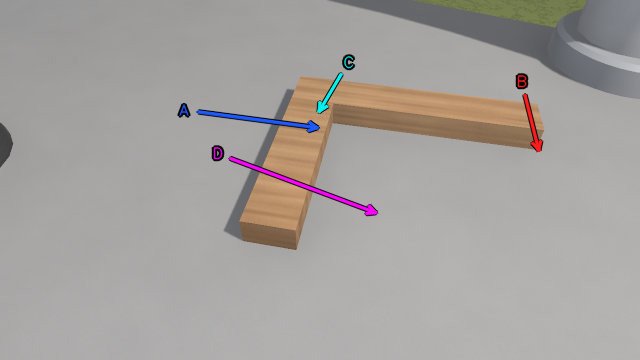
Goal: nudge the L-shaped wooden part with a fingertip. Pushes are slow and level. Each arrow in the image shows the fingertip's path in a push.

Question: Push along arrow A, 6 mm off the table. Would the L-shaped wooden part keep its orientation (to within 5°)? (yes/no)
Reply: yes

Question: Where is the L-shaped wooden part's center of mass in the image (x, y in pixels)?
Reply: (368, 130)
